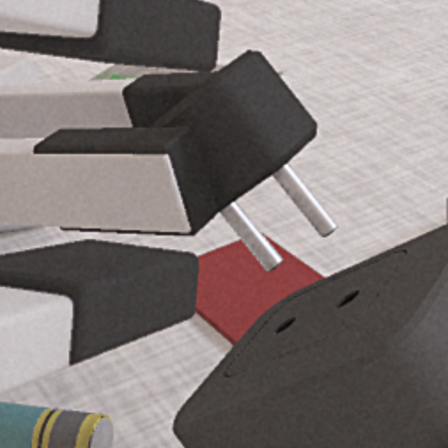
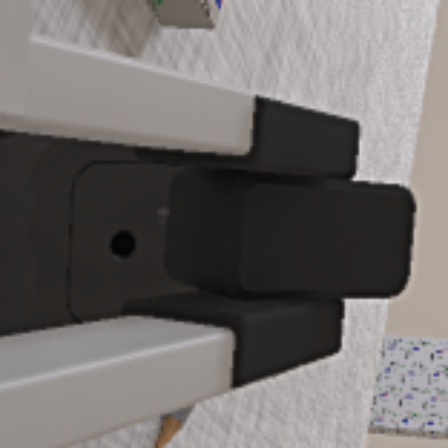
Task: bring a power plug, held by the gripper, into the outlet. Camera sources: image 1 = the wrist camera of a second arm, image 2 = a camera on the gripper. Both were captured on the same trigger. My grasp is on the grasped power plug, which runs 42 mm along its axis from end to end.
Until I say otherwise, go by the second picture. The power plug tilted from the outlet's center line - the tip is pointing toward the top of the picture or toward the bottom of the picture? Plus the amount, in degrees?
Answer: Up, 1 degree
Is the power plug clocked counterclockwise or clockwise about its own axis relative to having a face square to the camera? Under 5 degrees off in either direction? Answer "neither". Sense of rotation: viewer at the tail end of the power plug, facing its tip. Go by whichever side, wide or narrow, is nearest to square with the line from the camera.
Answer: Counterclockwise
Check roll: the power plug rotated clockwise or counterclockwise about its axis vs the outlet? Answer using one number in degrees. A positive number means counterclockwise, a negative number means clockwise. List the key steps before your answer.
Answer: Across its tip, its midline runs from (210, 229) to (212, 209)
Matched to the outlet, that would run from (210, 229) to (211, 209)
So it's rolled about 2° clockwise
So: -2
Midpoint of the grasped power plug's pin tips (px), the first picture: (302, 250)
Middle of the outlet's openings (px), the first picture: (315, 312)
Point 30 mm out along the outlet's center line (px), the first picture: (238, 200)
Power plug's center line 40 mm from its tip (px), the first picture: (187, 107)
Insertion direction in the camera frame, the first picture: [0.54, 0.82, 0.15]
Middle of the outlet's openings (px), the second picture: (166, 243)
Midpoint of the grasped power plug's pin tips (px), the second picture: (211, 219)
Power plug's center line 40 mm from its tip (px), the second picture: (328, 239)
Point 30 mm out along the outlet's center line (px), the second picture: (256, 259)
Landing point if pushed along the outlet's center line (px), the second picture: (176, 214)
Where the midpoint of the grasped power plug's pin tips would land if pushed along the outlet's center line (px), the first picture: (333, 295)
